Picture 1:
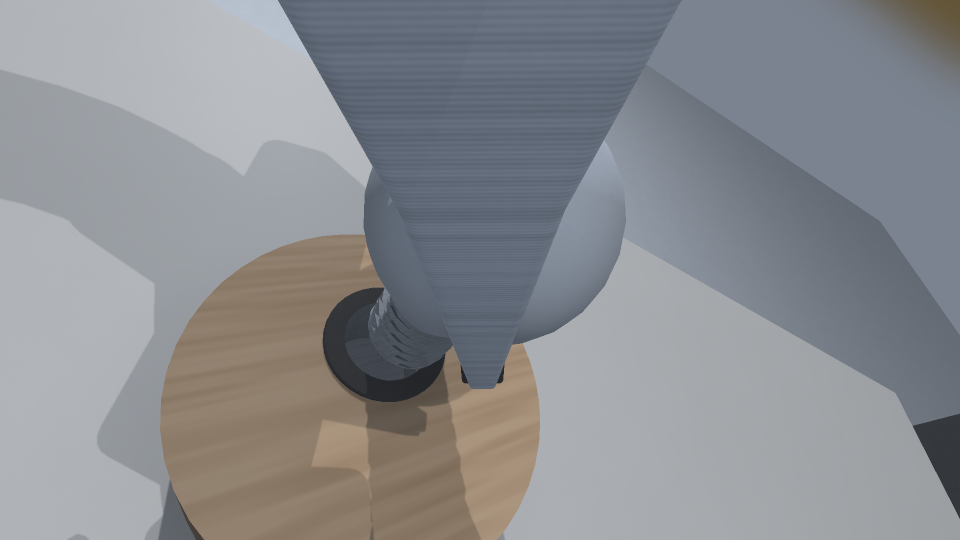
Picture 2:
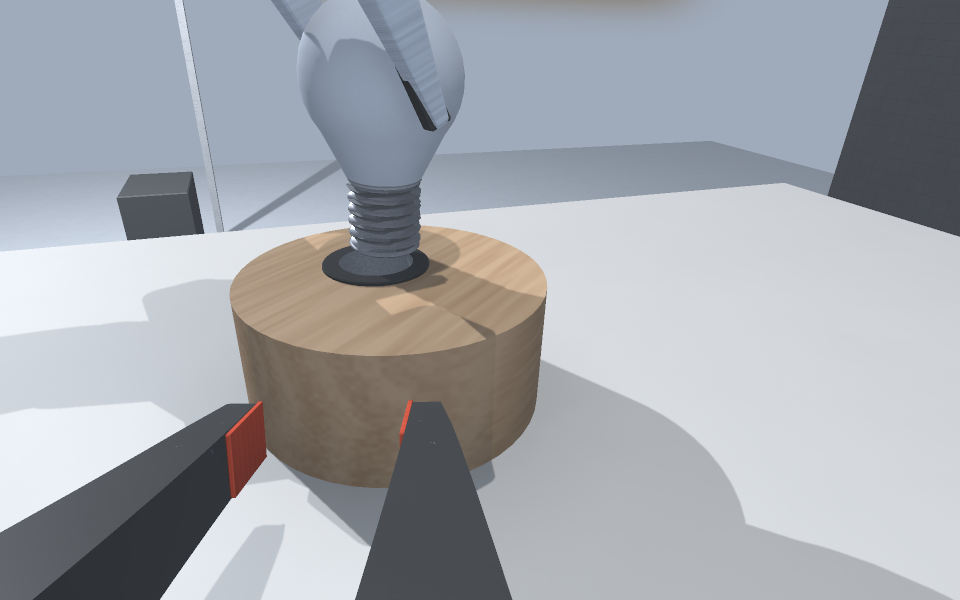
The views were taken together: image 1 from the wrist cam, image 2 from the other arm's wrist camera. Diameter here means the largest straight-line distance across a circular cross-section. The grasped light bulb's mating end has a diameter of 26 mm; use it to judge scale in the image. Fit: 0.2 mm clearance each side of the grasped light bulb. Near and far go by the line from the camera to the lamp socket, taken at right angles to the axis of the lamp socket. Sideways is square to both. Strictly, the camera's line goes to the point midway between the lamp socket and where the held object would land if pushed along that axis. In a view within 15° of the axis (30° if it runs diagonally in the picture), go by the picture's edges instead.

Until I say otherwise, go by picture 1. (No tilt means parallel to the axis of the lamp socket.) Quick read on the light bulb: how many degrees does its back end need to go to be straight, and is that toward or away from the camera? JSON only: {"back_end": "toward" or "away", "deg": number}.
{"back_end": "away", "deg": 3.1}
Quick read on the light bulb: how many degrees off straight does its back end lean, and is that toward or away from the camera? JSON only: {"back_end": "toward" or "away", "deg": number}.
{"back_end": "toward", "deg": 3.1}
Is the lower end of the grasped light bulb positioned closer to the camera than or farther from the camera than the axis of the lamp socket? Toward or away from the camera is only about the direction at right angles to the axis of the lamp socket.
farther
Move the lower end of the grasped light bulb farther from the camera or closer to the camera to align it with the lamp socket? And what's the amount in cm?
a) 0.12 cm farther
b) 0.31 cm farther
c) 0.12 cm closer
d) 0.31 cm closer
d
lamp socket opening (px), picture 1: (388, 339)
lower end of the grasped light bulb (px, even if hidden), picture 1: (408, 331)
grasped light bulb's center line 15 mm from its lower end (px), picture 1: (424, 309)
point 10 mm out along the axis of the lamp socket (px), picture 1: (398, 324)
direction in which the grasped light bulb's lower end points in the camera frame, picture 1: [-0.43, 0.51, 0.74]
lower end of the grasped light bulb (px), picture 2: (385, 244)
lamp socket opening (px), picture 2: (376, 260)
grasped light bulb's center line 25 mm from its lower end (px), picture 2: (384, 177)
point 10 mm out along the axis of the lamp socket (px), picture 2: (375, 234)
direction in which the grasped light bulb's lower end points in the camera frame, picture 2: [-0.07, 0.87, 0.49]
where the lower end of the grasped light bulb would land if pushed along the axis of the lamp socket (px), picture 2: (385, 257)
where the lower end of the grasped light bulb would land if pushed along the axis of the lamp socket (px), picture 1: (403, 338)
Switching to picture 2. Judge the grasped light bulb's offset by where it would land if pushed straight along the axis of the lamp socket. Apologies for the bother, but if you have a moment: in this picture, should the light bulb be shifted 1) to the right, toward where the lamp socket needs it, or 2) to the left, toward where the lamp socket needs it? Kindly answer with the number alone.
2
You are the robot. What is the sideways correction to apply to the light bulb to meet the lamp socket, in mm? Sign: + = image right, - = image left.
-3.5 mm
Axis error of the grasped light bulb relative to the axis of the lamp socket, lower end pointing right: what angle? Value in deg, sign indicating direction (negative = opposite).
-1.4
